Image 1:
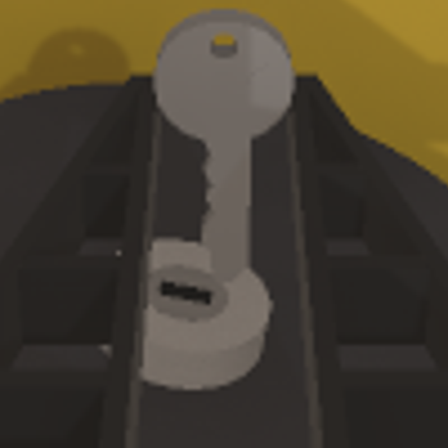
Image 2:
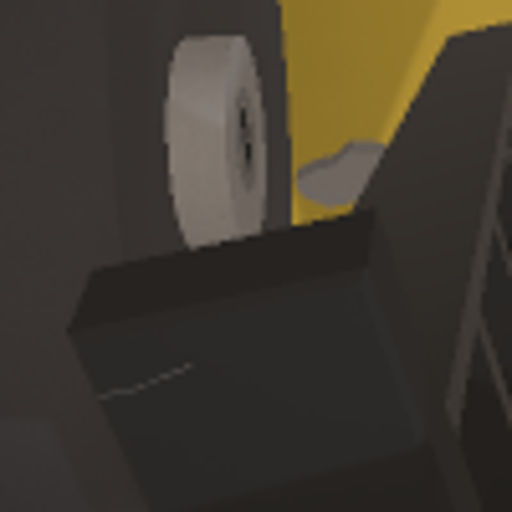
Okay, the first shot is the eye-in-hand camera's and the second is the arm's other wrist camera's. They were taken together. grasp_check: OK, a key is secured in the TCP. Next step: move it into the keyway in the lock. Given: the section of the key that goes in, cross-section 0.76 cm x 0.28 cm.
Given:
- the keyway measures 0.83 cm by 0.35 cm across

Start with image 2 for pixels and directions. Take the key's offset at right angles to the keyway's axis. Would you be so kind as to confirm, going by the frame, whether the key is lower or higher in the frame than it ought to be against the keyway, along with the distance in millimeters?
Lower, 6.0 mm
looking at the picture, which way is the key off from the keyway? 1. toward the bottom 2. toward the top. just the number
1
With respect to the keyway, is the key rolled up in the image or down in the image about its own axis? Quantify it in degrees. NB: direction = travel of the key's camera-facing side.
Hard to tell from this view: somewhere between 21° up and 10° down. A closer look or another angle would help.
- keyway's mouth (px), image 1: (185, 292)
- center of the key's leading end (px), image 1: (223, 276)
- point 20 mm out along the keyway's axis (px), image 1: (207, 184)
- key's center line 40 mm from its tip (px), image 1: (223, 43)
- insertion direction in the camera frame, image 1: [-0.17, 0.92, 0.36]
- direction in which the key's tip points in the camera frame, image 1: [0.00, 0.92, 0.39]
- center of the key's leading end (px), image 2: (299, 182)
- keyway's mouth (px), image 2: (246, 139)
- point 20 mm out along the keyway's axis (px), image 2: (401, 125)
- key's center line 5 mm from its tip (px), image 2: (336, 173)
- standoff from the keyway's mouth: 6.5 mm
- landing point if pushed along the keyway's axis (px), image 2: (248, 186)
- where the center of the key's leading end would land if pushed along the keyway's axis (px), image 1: (216, 311)
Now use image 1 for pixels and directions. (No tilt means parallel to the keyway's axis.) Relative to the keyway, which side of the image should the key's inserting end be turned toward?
Left
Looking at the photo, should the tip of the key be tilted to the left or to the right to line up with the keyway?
To the left.
